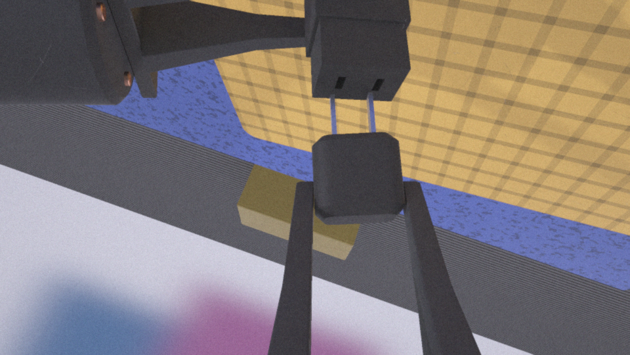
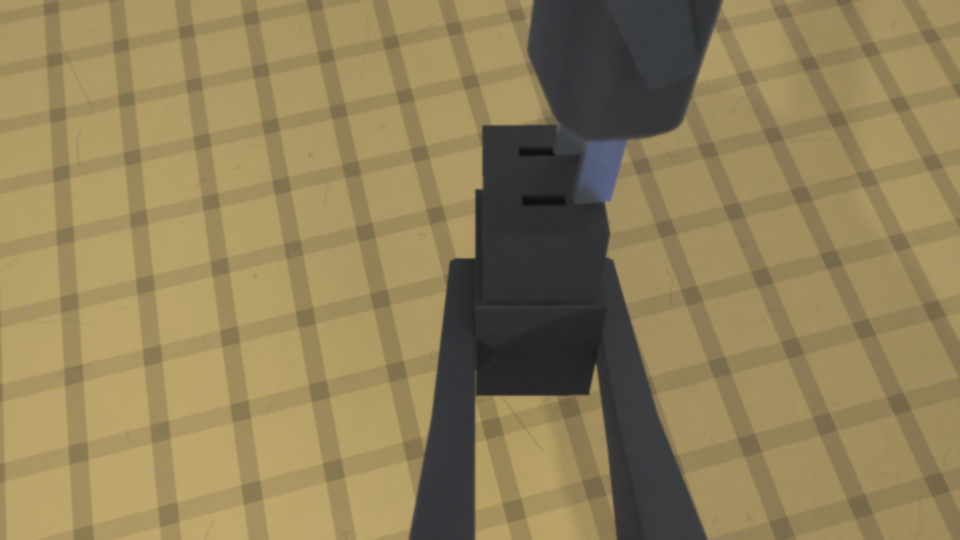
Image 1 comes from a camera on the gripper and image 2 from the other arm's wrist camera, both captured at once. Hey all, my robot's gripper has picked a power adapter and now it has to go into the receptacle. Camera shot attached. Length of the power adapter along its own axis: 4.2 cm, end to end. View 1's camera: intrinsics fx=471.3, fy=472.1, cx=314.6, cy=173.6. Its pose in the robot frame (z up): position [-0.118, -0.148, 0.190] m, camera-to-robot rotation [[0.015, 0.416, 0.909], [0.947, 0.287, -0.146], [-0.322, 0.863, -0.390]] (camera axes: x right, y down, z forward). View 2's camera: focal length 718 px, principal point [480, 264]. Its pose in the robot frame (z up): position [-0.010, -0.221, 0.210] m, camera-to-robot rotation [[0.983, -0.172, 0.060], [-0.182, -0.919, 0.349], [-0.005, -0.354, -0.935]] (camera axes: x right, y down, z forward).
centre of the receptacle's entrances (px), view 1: [359, 84]
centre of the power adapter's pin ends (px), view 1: [350, 96]
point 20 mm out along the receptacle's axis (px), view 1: [363, 139]
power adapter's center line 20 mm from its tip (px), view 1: [354, 152]
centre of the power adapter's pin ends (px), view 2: [580, 176]
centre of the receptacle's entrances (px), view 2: [541, 175]
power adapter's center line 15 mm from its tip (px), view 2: [597, 101]
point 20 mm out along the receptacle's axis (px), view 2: [549, 75]
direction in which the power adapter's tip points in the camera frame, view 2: [-0.07, 0.68, 0.73]
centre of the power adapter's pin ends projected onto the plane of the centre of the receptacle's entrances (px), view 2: [580, 180]
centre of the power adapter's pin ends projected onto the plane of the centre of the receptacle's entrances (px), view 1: [350, 94]

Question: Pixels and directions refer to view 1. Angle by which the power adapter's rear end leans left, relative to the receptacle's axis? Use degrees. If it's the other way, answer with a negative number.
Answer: 0

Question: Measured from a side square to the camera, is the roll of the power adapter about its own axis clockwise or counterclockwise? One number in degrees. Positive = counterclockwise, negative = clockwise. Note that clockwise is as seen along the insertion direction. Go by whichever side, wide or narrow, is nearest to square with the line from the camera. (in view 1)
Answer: -5

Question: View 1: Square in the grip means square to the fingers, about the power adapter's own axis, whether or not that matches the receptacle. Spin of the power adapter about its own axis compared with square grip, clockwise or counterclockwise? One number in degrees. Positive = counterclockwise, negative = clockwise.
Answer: 0

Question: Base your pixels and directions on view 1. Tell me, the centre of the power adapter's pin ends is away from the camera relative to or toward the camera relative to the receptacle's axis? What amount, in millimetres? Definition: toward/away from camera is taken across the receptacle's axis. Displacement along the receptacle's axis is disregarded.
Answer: 5.9 mm away

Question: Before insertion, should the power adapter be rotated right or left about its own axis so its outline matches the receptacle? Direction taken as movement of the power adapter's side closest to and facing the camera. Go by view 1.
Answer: right

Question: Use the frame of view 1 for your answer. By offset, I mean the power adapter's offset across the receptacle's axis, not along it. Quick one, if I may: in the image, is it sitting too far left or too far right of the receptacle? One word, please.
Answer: left

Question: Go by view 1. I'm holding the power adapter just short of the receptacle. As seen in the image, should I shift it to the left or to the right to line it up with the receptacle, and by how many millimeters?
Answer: To the right, 3.1 mm

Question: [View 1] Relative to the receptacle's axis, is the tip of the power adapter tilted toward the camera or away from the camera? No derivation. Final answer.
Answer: toward

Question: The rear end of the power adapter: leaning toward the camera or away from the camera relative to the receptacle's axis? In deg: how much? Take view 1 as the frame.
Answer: 4° away
